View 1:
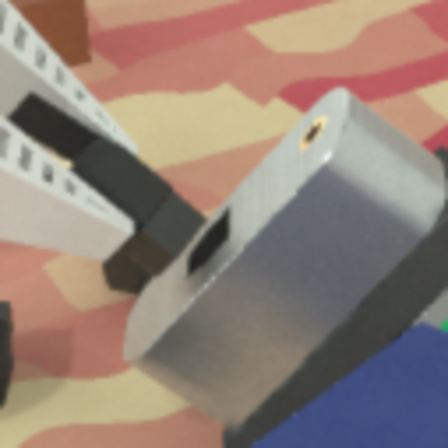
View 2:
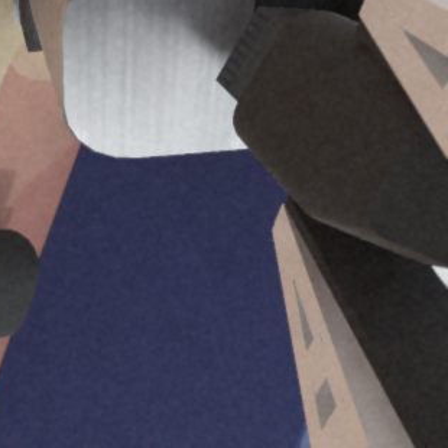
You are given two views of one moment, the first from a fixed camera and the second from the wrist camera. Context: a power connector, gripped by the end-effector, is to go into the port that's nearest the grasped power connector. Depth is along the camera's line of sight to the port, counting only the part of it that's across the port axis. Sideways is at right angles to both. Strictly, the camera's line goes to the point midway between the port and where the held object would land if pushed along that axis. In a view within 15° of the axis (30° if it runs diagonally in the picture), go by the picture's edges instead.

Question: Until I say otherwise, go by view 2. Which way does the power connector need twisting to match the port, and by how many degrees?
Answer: Counterclockwise, 29°
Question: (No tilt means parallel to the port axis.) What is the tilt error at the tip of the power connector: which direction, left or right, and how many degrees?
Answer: Left, 8°
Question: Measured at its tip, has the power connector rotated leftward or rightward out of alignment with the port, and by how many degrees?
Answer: Leftward, 8°
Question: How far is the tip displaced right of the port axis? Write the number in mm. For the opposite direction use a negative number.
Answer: -5.4
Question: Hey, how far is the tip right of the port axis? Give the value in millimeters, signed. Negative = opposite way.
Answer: -5.4
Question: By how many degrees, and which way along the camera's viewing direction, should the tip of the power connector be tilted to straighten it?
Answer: 11° toward the camera
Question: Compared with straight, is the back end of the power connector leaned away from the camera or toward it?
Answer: Toward the camera
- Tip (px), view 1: (179, 252)
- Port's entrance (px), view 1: (208, 243)
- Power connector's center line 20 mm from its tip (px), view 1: (116, 199)
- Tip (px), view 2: (289, 65)
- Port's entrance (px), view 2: (318, 29)
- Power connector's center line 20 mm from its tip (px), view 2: (377, 131)
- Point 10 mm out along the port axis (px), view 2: (358, 72)
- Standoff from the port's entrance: 4.6 mm
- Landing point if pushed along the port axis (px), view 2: (274, 46)
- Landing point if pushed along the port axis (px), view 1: (194, 262)
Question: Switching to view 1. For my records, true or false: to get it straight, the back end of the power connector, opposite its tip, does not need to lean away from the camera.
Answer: True
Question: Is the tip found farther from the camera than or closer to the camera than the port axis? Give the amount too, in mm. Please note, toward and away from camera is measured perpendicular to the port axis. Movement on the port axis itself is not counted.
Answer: 0.5 mm farther
